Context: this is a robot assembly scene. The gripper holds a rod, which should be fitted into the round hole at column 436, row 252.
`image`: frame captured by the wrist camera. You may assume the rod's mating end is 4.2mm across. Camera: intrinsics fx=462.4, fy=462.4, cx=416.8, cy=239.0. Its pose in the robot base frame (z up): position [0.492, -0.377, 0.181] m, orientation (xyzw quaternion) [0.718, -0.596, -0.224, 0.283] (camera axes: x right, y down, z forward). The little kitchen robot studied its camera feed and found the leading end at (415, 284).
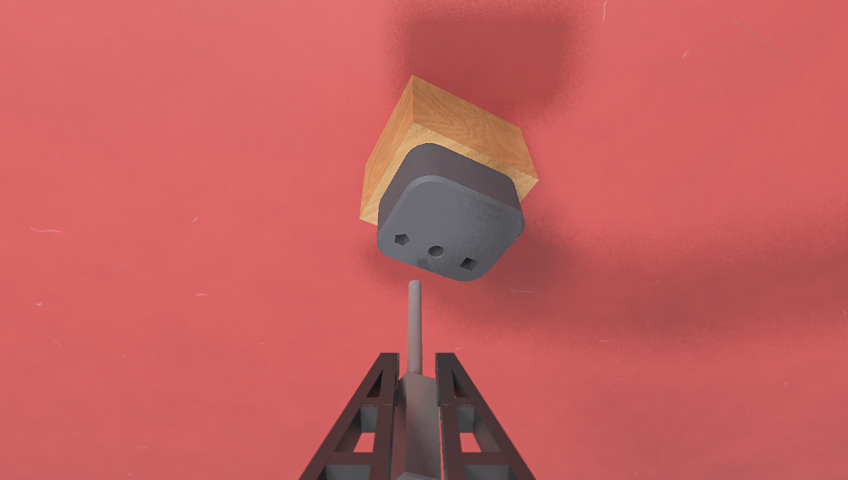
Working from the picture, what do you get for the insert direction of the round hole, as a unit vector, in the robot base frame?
[0.00, 0.00, -1.00]
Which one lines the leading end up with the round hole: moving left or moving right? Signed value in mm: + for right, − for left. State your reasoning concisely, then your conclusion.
Leading end at (415, 284), round hole at (436, 252)
Gap along the axis ≈ 20.2 mm
Pushed straight in, it lands at (414, 241)
Its miss has a component of 21.4 px left
Scale that way ≈ 2.79 px/mm
Offset = 21.4 / 2.79 = 7.7 mm
=> 7.7
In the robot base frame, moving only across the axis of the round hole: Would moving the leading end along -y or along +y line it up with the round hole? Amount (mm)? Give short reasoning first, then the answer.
Move right ≈ 7.7 mm, along [0.23, -0.97, 0.00]
Move farther from the camera ≈ 5.6 mm, along [-0.97, -0.23, 0.00]
y: 7.7 × -0.97 + 5.6 × -0.23 = -8.8 mm
=> 8.8 mm -y
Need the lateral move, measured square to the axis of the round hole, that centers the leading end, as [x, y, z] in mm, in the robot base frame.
[-3.7, -8.8, 0.0]
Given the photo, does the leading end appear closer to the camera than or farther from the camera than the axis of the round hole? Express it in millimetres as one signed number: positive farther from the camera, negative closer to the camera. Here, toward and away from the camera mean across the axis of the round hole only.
-5.6
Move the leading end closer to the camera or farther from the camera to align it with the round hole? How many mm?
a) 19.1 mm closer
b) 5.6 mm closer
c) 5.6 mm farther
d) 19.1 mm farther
c
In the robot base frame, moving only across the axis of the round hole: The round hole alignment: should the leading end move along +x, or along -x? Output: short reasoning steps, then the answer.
Move right ≈ 7.7 mm, along [0.23, -0.97, 0.00]
Move farther from the camera ≈ 5.6 mm, along [-0.97, -0.23, 0.00]
x: 7.7 × 0.23 + 5.6 × -0.97 = -3.7 mm
=> -x
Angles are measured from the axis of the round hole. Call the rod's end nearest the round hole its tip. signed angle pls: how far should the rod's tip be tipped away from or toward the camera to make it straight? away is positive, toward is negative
-3°
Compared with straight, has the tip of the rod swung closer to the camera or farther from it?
farther
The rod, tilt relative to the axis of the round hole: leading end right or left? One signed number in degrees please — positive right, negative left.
1
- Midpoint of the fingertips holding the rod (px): (417, 360)
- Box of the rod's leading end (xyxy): [408, 279, 421, 288]
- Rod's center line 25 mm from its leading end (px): (414, 347)
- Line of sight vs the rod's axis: 45°
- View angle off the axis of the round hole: 44°
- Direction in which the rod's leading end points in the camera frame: [0.00, -0.64, 0.77]
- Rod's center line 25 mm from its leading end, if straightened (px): (416, 350)
